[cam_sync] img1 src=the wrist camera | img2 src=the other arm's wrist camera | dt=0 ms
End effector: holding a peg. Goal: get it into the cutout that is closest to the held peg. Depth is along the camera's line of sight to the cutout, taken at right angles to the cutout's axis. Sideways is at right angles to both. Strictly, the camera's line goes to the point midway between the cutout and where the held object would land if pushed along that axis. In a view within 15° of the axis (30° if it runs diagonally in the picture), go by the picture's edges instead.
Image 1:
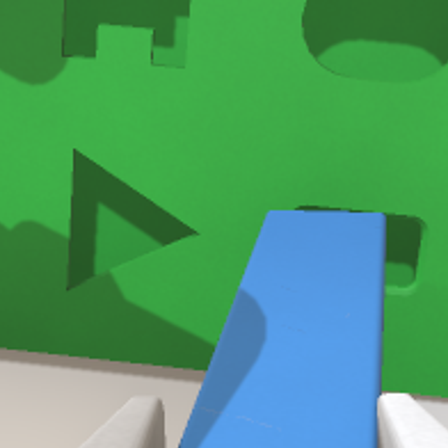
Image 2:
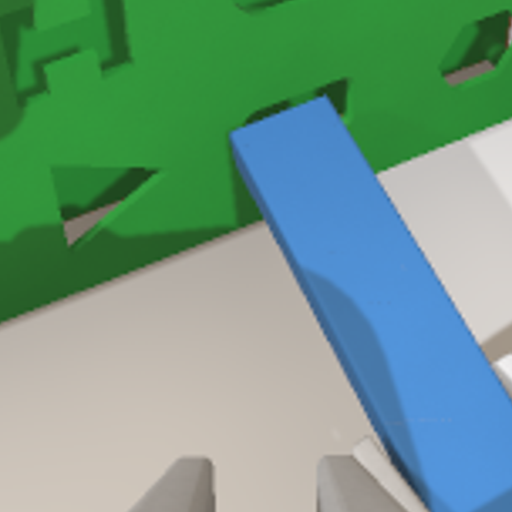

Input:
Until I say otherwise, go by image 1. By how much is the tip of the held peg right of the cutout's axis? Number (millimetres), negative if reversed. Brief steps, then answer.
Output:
Tip at (326, 240), cutout at (355, 250)
Gap along the axis ≈ 2.3 mm
Pushed straight in, it lands at (325, 235)
Its miss has a component of 28.5 px left
Scale that way ≈ 5.82 px/mm
Offset = 28.5 / 5.82 = 4.9 mm
Answer: -4.9
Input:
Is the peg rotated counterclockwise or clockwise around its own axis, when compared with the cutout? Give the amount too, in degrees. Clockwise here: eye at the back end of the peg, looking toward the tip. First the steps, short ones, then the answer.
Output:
Across its tip, its midline runs from (270, 238) to (382, 242)
Matched to the cutout, that would run from (270, 233) to (382, 248)
So it's rolled about 6° counterclockwise
Answer: counterclockwise, 6°
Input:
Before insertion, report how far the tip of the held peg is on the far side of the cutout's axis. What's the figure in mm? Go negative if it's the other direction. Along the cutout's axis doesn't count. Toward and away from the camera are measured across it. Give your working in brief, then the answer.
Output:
Image 1: tip at (326, 240), cutout at (355, 250)
Image 2: tip at (280, 130), cutout at (300, 120)
Let g be the gap along the axis, d the offset away from image 1's camera, and s the offset to the right in image 1
s ≈ -4.9 mm
In image 1 it looks -2.2 mm out along the axis: 0.36 g + 0.93 d + 0.03 s = -2.2
In image 2 it looks -0.7 mm out along the axis: 0.79 g + 0.59 d + 0.14 s = -0.7
Solving: g = 2.3 mm, d = -3.1 mm
Answer: -3.1
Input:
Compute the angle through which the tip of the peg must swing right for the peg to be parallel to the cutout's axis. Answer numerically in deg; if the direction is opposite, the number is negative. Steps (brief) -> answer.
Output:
Tip at (326, 240)
50 mm back along its center line: (299, 378)
If it were straight, that would be at (330, 382)
The difference has a component of 31.2 px left
At about 8.07 px/mm, that's 31.2 / 8.07 = 3.9 mm
Its back end leans asin(3.9 / 50) = 4° that way, so its tip points right
Answer: -4
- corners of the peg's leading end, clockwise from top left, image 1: (269, 211), (383, 214), (382, 269), (270, 265)
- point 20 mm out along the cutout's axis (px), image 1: (360, 297)
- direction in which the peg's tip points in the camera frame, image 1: [0.14, -0.23, 0.96]
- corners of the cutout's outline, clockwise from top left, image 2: (247, 117), (350, 79), (349, 123), (250, 161)
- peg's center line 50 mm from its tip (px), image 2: (394, 330)
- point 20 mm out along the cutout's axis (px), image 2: (350, 190)
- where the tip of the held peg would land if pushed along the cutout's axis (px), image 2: (275, 122)
